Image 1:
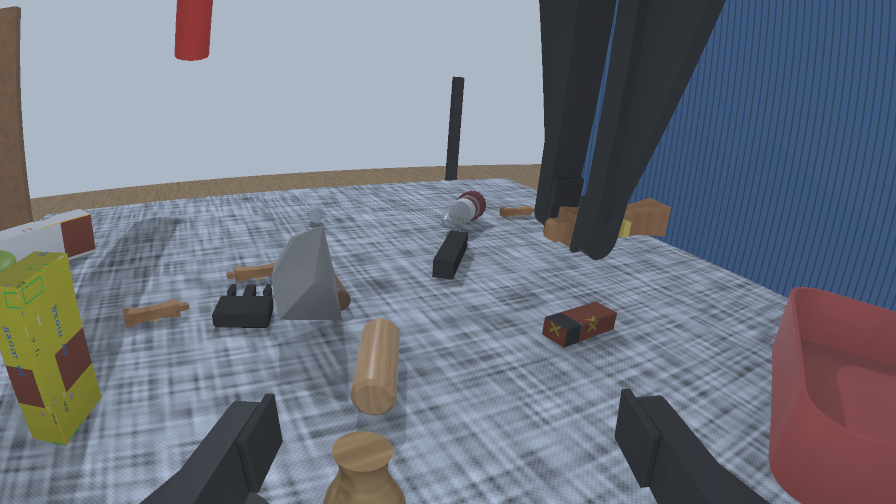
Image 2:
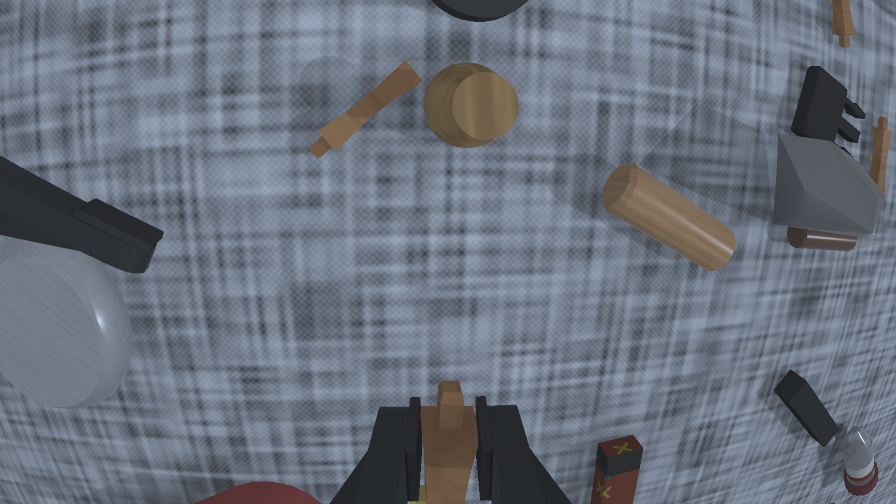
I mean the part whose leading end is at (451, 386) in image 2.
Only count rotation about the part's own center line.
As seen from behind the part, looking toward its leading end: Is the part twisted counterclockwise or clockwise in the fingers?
clockwise
